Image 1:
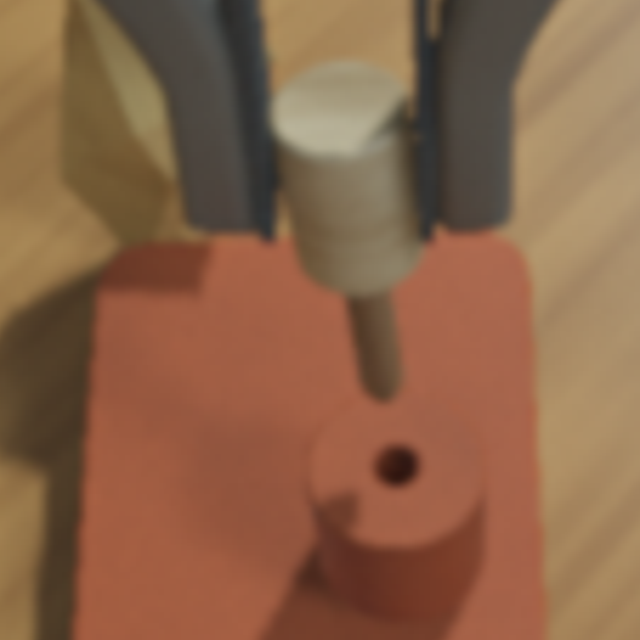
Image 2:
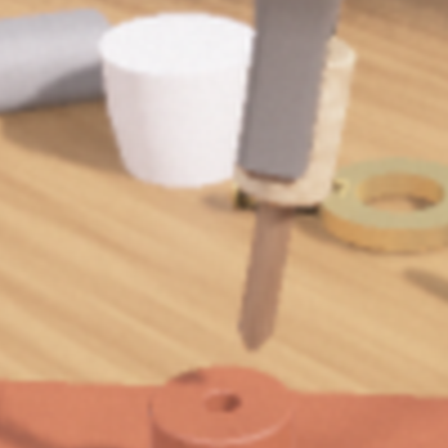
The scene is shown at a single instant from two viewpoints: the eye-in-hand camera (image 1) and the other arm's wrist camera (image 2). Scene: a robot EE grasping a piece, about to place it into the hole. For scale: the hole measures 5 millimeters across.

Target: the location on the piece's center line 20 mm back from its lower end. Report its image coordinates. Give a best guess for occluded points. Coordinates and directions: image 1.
x=363, y=267
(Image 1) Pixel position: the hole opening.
x=396, y=465
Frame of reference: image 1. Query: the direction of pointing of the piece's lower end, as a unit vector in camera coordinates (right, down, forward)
[0.06, 0.58, 0.81]
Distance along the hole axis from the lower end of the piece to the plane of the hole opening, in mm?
7.6 mm
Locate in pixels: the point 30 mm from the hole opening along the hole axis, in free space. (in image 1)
x=383, y=320
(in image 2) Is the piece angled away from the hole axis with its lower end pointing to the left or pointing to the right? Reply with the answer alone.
left
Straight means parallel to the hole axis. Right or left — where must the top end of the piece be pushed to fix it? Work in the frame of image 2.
It must be pushed to the left.
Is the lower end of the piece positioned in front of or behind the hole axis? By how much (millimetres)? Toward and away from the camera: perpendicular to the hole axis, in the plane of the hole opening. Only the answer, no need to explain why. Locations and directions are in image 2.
0.3 mm behind
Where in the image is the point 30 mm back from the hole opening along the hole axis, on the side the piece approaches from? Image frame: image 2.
x=214, y=190
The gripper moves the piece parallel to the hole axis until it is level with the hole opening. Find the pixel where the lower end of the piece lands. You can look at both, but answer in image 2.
x=253, y=399
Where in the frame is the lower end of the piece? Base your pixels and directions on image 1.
x=384, y=397
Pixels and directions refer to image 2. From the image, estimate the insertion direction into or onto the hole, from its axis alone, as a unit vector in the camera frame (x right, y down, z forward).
[-0.02, 0.86, 0.51]
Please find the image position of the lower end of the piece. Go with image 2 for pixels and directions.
x=252, y=348
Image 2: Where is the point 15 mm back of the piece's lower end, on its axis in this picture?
x=270, y=243
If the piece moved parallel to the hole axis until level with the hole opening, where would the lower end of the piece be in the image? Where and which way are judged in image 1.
x=387, y=431
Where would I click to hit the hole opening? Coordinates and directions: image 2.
x=221, y=401
